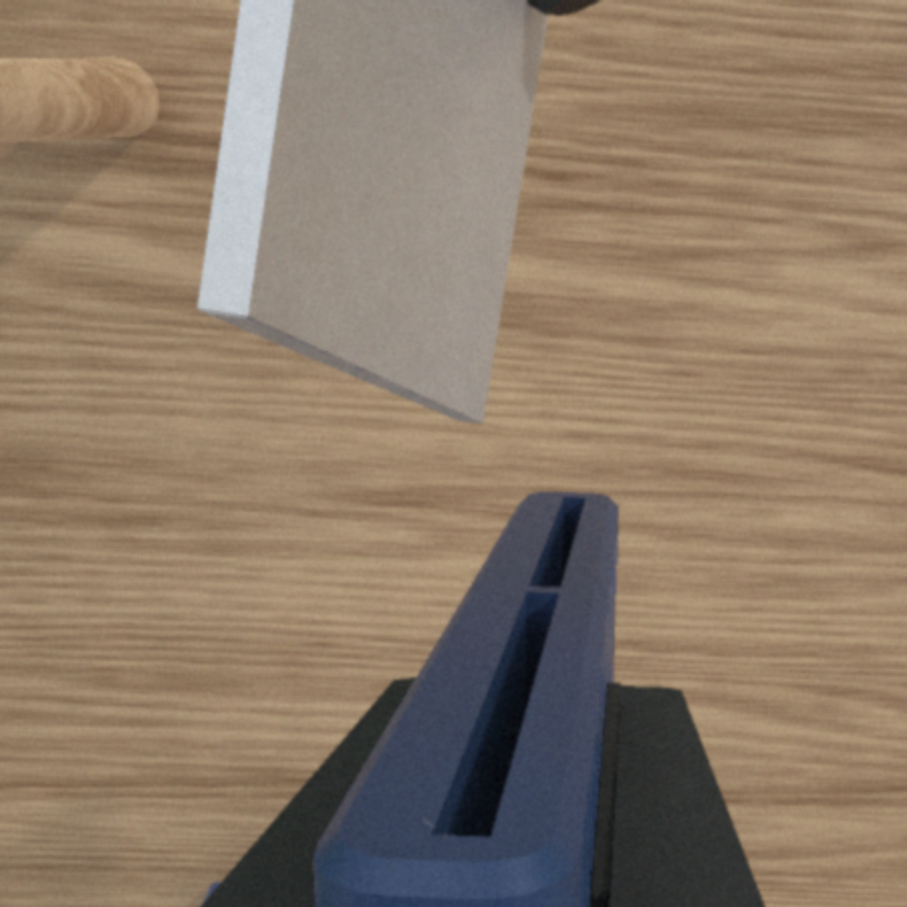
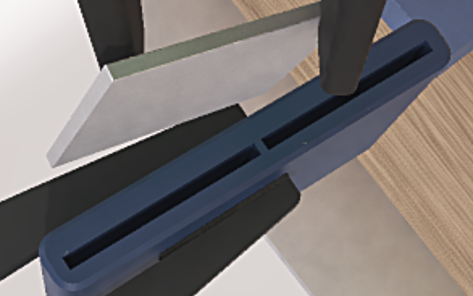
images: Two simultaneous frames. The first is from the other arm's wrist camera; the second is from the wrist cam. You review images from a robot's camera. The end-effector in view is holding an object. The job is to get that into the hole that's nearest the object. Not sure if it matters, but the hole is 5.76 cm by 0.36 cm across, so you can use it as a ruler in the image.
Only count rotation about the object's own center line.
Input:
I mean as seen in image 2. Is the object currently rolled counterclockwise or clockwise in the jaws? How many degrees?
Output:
Counterclockwise, 27 degrees
